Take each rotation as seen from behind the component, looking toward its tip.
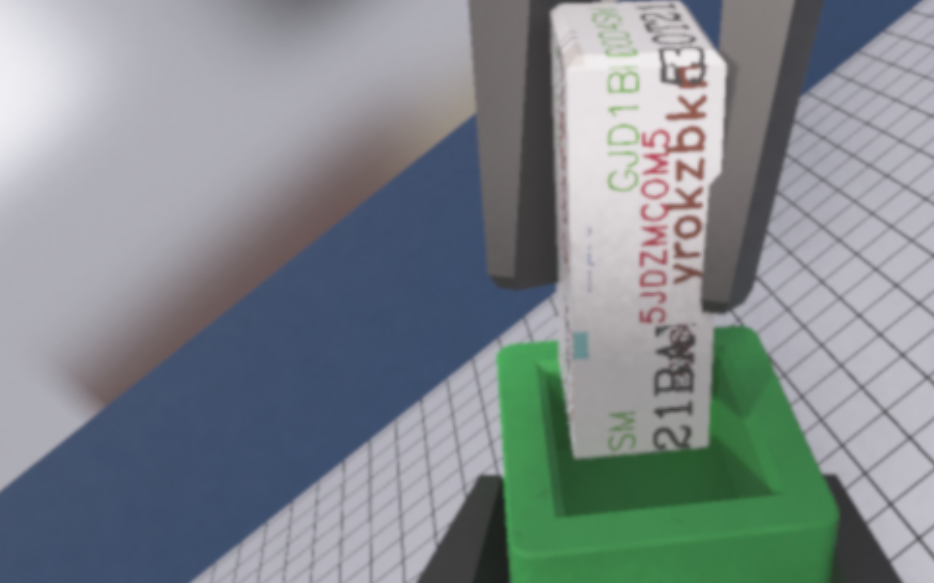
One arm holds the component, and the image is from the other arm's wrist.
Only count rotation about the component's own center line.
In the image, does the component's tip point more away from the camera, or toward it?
Away
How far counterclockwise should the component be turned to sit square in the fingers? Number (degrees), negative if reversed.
-23
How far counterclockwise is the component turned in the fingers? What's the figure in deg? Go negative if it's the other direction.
23
